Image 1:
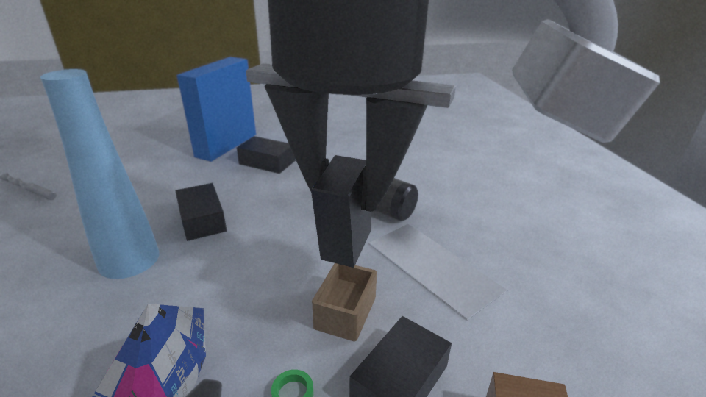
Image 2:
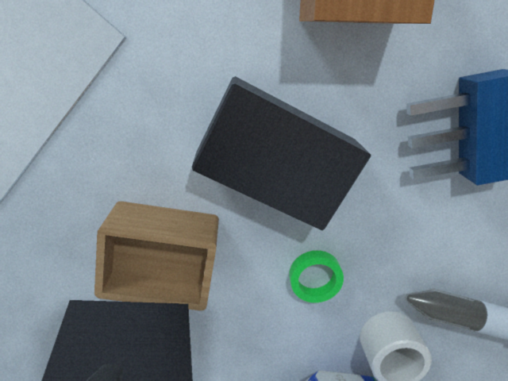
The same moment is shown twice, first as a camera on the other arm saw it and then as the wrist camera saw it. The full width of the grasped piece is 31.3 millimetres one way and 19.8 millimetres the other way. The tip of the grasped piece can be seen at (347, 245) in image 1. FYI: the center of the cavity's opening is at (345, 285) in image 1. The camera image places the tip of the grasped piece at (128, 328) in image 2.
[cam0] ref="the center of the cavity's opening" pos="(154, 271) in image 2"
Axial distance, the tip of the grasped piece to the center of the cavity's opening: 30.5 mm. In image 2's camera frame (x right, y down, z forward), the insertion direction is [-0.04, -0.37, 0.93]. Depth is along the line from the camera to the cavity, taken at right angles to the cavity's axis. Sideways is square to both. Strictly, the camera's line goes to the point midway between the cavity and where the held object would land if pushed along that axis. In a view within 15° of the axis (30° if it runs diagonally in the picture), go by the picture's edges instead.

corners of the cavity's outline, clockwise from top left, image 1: (338, 263), (372, 272), (353, 310), (316, 300)
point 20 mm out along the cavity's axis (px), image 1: (345, 260)
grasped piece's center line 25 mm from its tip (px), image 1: (344, 212)
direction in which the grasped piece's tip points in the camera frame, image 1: [0.05, 0.77, 0.64]
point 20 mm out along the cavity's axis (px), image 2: (142, 306)
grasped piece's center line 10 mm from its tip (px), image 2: (125, 354)
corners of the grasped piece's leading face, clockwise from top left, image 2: (73, 300), (185, 304), (178, 353), (72, 353)
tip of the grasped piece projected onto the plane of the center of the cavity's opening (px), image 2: (149, 270)
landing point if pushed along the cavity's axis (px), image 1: (346, 284)
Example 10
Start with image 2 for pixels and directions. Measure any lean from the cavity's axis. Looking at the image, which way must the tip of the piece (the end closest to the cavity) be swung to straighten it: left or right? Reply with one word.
right
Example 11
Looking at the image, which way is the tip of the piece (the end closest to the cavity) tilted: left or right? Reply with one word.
left
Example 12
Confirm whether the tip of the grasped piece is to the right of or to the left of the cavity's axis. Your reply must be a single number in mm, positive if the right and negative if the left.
-1.7
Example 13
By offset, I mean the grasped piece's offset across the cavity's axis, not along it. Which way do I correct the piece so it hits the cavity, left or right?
right
